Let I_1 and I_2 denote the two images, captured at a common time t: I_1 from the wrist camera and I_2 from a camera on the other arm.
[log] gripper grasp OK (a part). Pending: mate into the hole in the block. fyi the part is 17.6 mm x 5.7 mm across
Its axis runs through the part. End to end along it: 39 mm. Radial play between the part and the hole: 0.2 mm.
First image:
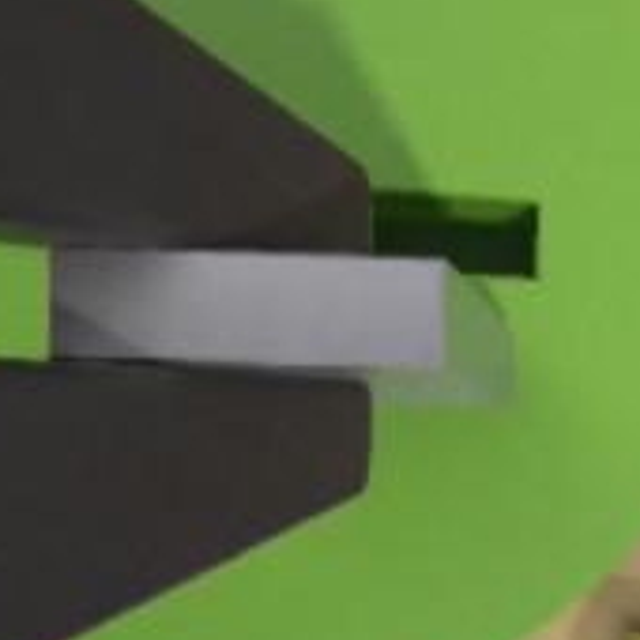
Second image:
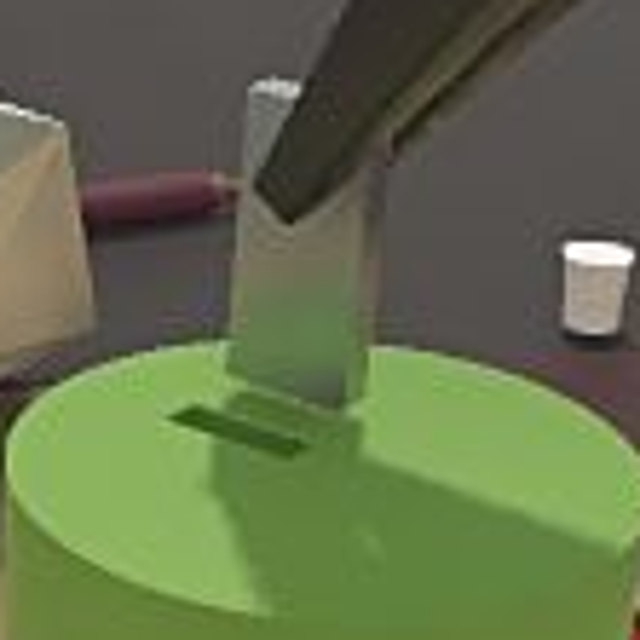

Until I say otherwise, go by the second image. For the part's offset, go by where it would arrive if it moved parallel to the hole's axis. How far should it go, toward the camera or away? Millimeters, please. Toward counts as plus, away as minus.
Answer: +8.8 mm

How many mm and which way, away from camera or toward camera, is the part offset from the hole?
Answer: 8.8 mm away from the camera.

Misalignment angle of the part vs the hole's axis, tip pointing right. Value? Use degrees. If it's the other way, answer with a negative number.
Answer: -1

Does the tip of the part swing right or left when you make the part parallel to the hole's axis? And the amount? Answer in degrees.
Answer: Right, 1°

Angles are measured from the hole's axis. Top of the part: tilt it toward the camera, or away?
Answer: Away

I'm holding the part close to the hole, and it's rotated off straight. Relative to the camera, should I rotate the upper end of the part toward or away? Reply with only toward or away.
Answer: away
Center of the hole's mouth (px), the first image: [413, 232]
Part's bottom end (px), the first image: [391, 367]
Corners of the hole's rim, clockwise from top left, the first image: [284, 183], [537, 201], [536, 277], [282, 263]
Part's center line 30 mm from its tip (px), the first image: [295, 326]
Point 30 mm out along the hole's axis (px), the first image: [350, 155]
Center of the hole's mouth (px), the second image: [240, 430]
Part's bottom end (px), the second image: [294, 387]
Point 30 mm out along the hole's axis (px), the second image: [253, 201]
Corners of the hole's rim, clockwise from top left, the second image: [166, 418], [194, 403], [315, 441], [289, 458]
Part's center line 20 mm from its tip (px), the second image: [308, 242]
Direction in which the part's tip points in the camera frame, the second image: [-0.08, 0.97, 0.23]
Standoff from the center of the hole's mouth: 2.5 mm
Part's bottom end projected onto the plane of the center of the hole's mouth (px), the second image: [293, 405]
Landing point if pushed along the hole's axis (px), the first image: [396, 369]

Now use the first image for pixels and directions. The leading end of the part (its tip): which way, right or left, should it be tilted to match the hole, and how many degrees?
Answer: Left, 2°

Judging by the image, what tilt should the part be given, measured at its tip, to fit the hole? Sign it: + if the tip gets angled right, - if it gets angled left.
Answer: -2°

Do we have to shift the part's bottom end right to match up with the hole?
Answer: Yes

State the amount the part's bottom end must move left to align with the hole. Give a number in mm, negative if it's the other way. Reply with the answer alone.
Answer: -1.3

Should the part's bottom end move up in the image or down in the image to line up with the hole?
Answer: Up

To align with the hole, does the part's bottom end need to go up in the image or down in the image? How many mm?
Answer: Up, 10.9 mm
